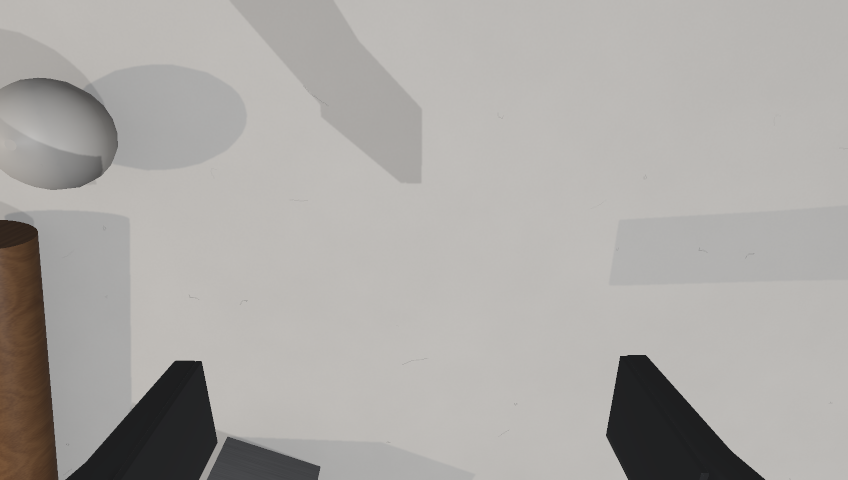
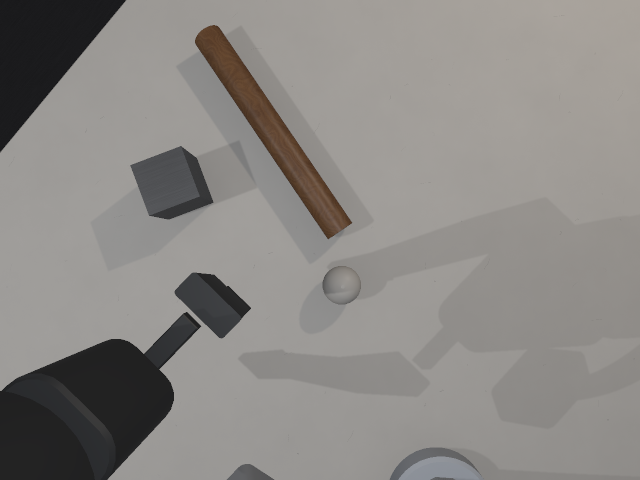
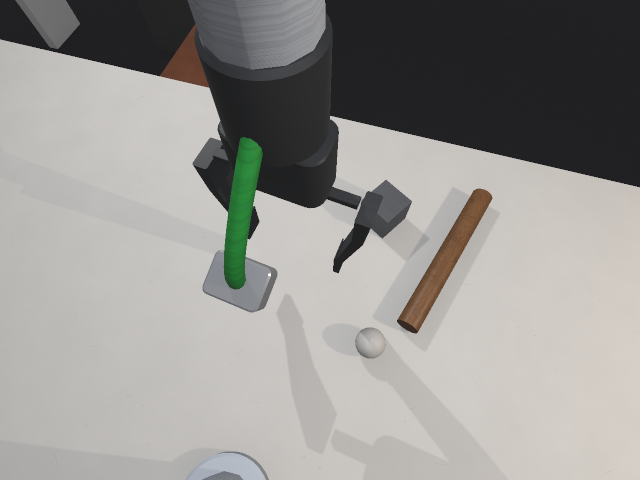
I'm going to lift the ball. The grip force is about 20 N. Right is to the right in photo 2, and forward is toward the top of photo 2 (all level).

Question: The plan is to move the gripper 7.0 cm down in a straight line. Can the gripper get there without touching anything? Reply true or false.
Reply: true
